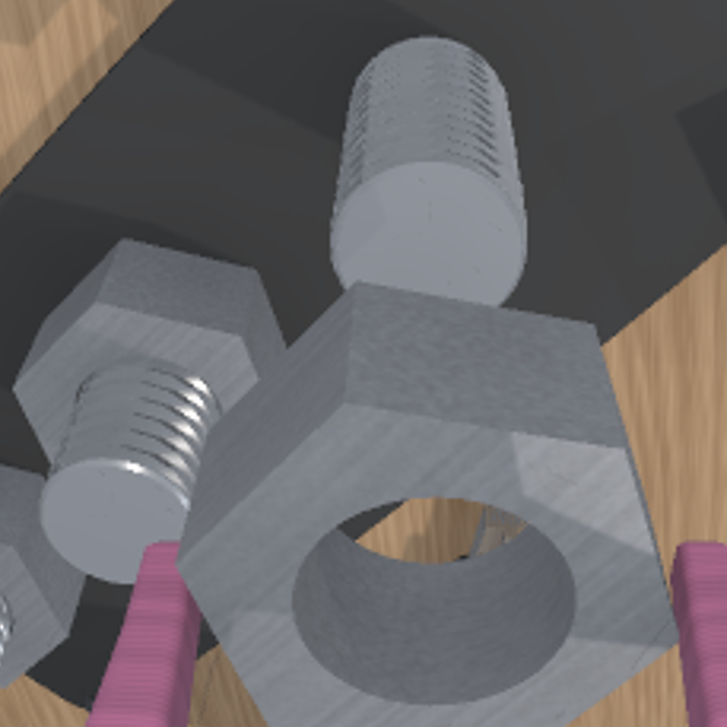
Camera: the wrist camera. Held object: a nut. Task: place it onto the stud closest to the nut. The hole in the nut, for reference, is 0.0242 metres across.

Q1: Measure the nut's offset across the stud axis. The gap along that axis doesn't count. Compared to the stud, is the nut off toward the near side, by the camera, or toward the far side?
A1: Toward the far side, 6 mm.
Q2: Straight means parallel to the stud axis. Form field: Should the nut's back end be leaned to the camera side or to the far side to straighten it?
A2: The back end should be leaned 2° to the far side.
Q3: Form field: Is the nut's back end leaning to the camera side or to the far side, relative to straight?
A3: The back end leans 2° to the camera side.
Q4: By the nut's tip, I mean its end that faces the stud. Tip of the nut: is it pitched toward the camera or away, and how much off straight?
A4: Away, 2°
